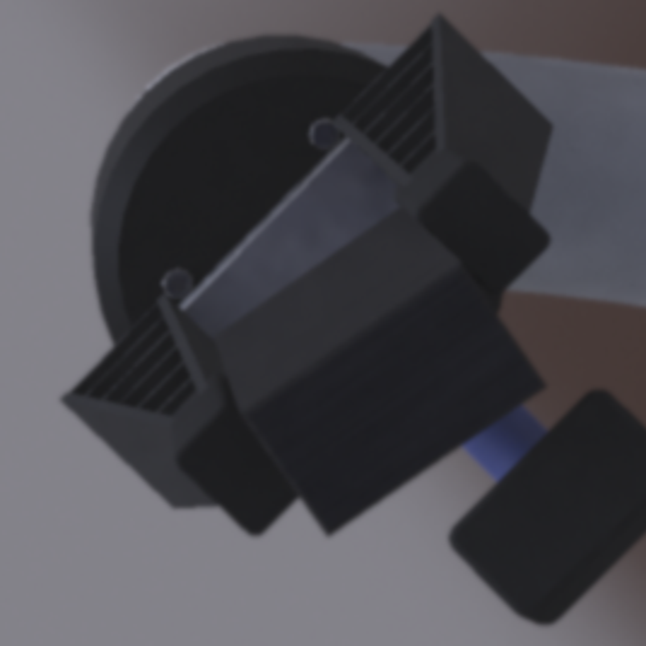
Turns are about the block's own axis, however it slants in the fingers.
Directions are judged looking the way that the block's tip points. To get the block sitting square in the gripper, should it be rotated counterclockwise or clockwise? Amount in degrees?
Clockwise, 11°
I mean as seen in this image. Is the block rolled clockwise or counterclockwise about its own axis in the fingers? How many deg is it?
Clockwise, 11°
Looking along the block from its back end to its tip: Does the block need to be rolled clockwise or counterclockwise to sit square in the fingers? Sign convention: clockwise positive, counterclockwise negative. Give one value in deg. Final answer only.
11
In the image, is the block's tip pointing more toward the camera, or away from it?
Toward
